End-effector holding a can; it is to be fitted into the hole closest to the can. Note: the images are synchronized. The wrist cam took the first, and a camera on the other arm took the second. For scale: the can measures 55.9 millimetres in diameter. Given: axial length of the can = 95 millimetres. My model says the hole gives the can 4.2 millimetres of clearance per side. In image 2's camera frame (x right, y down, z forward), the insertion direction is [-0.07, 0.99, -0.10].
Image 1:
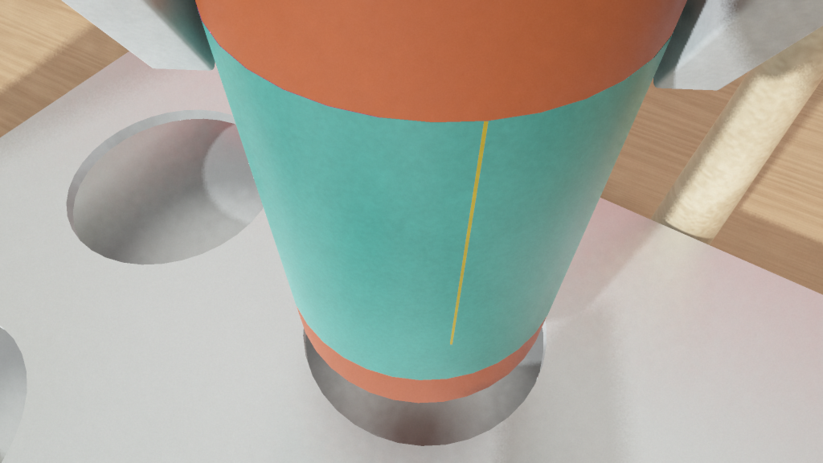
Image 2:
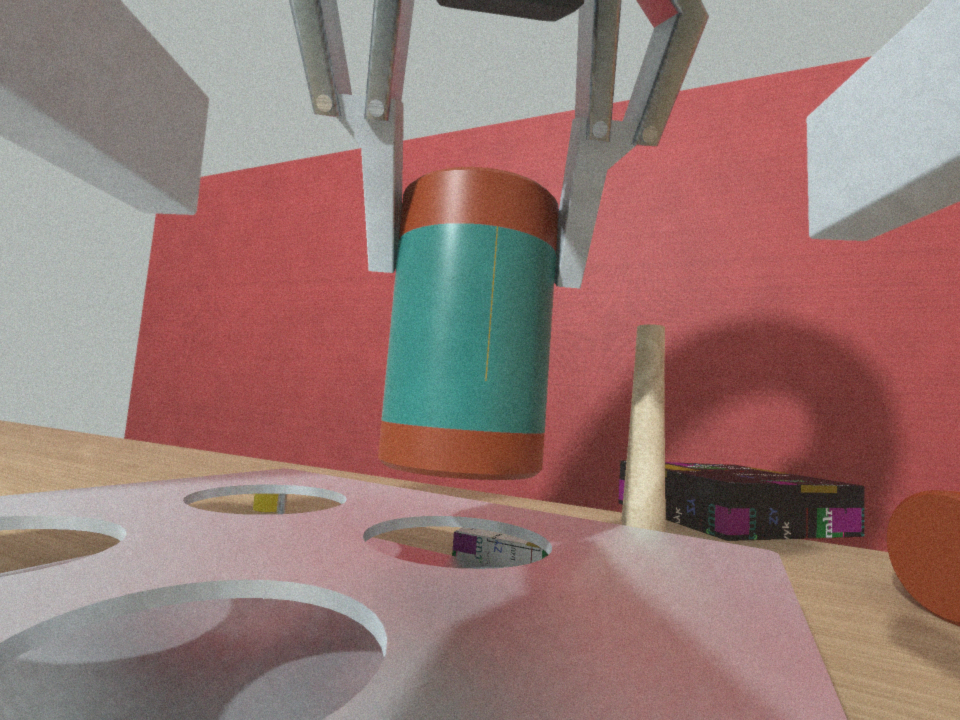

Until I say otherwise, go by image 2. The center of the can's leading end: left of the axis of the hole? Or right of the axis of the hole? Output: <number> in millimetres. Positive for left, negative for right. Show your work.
Leading end at (460, 467), hole at (458, 537)
Gap along the axis ≈ 24.1 mm
Pushed straight in, it lands at (454, 539)
Its miss has a component of 3.3 px left
Scale that way ≈ 2.93 px/mm
Offset = 3.3 / 2.93 = 1.1 mm
Answer: 1.1
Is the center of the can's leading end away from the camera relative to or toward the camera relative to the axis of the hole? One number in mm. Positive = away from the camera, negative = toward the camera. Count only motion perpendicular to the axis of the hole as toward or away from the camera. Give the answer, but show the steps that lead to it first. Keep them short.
Image 2: leading end at (460, 467), hole at (458, 537)
Image 1: leading end at (421, 284), hole at (424, 320)
Let g be the gap along the axis, d the offset away from image 2's camera, and s the offset to the right in image 2
s ≈ -1.1 mm
In image 2 it looks 22.6 mm out along the axis: 0.97 g + 0.25 d = 22.6
In image 1 it looks 8.1 mm out along the axis: 0.45 g + 0.89 d - 0.01 s = 8.1
Solving: g = 24.1 mm, d = -3.1 mm
Answer: -3.1
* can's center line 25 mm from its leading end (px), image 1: (424, 218)
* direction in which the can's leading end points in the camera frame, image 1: [-0.01, 0.58, 0.81]
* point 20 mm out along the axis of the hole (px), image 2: (462, 478)
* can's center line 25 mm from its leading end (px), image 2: (465, 394)
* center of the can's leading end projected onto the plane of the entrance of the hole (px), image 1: (419, 331)
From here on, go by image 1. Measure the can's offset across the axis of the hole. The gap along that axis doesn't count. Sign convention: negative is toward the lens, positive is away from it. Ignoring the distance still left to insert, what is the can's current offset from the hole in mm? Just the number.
-3.0
